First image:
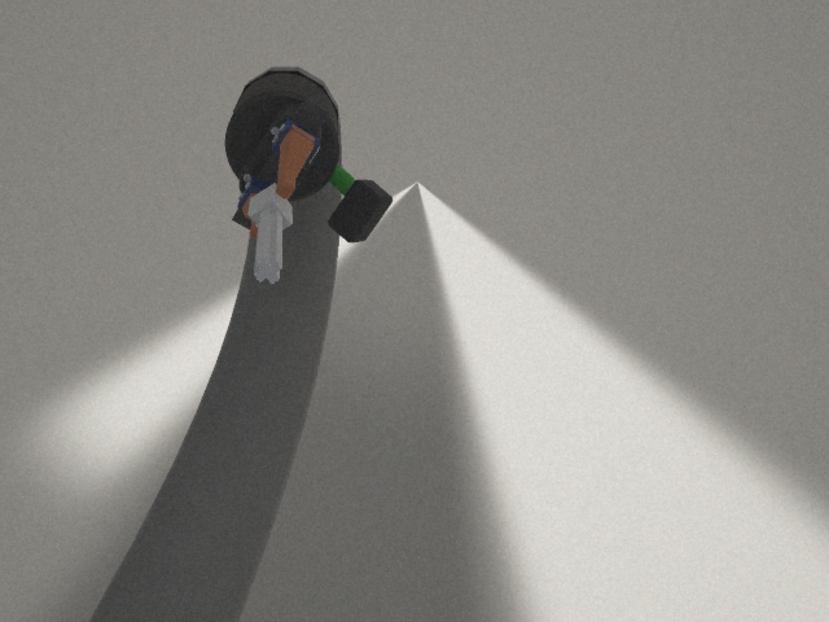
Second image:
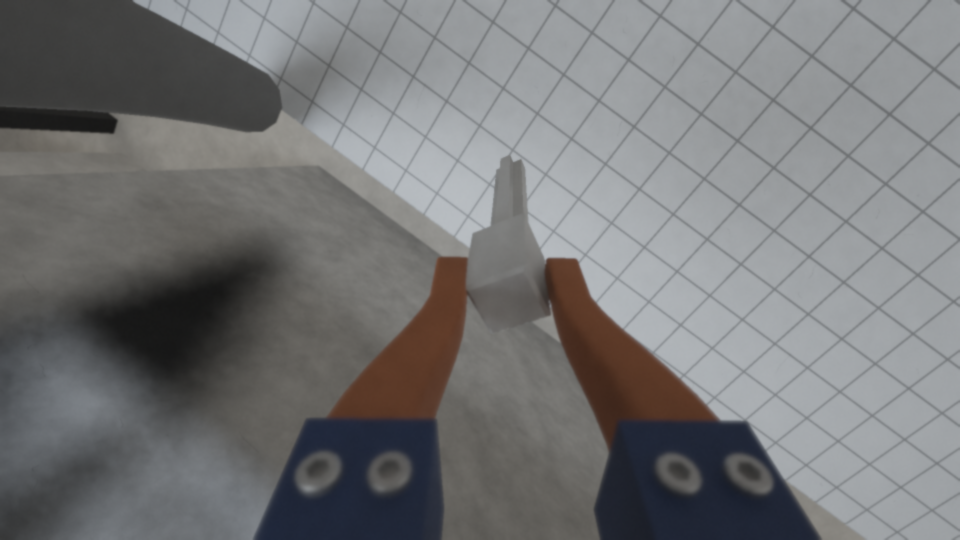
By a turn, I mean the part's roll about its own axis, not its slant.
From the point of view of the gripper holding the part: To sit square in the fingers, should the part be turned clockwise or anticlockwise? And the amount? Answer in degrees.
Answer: 26 degrees clockwise
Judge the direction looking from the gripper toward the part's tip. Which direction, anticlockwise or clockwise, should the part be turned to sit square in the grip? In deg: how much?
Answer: 26 degrees clockwise
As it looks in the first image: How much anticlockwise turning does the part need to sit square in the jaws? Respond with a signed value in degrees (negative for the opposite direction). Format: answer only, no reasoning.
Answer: 26
